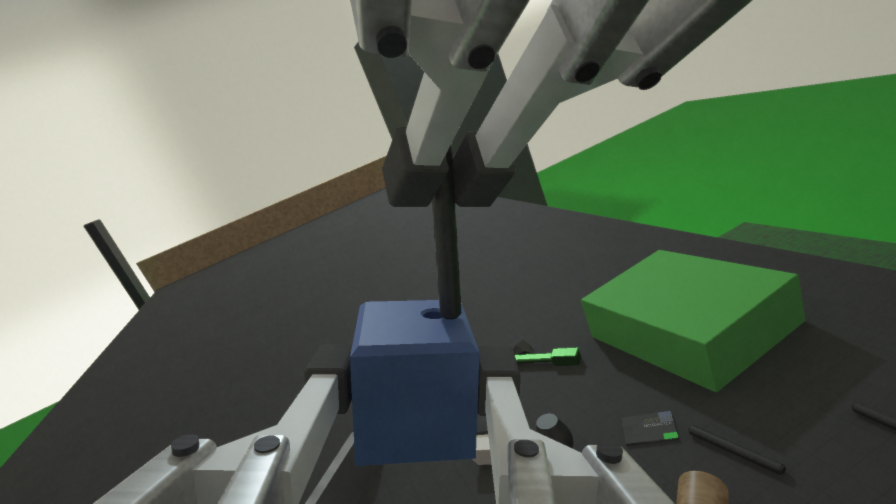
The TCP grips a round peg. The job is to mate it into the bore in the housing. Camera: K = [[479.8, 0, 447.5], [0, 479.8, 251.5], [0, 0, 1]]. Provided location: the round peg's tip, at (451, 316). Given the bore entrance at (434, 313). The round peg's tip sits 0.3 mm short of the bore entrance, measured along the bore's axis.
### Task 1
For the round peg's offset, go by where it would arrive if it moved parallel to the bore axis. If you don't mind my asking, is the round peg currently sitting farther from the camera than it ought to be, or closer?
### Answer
closer
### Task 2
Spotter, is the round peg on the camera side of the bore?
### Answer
Yes
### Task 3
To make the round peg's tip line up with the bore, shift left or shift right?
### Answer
left
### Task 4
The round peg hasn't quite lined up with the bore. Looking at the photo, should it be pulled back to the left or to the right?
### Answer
It should be pulled back to the left.
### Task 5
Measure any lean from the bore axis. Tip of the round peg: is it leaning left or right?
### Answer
Right.
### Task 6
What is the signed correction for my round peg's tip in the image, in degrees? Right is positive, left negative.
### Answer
-4°
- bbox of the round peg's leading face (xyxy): [443, 313, 458, 319]
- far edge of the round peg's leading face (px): (450, 313)
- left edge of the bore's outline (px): (422, 313)
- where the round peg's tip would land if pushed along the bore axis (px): (451, 317)
